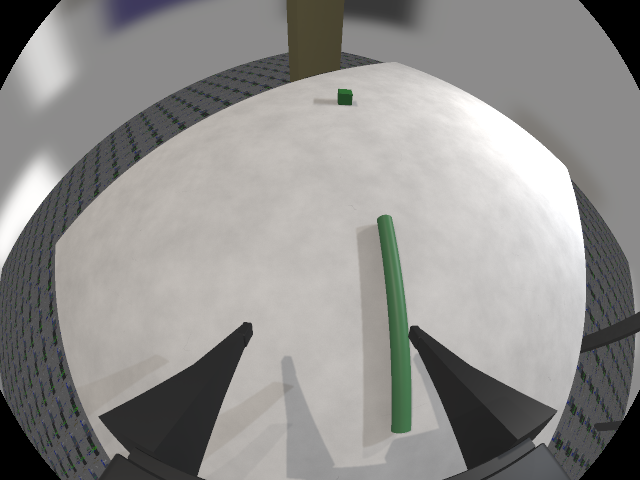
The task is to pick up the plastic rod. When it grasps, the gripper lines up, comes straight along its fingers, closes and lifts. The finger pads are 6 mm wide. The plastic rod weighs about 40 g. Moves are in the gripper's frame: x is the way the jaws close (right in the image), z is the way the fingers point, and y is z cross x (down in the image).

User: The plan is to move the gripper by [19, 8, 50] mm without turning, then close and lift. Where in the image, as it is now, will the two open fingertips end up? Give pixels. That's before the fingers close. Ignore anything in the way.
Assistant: [291, 307] and [406, 308]

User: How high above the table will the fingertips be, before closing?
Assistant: 5 mm

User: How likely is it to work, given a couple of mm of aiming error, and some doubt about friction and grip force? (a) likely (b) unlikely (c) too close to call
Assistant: a
